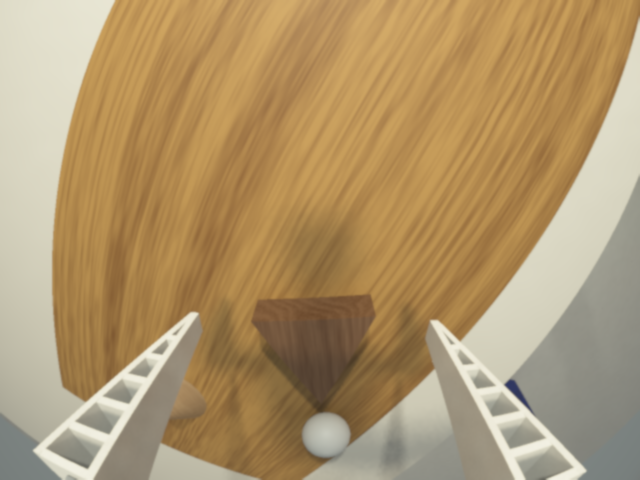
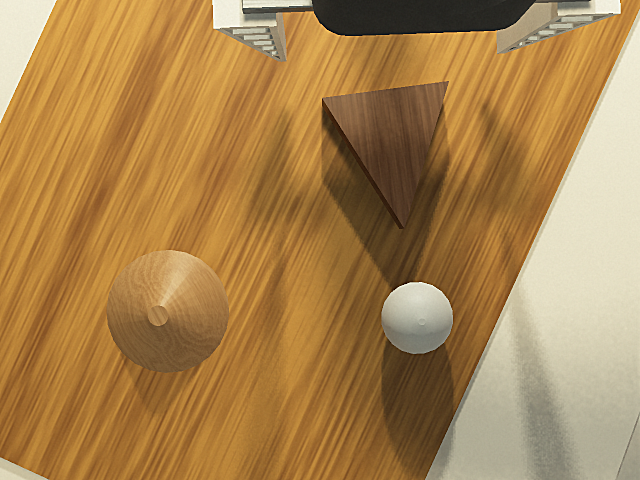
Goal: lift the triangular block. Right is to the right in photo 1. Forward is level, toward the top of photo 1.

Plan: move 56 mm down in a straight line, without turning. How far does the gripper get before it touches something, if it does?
About 52 mm
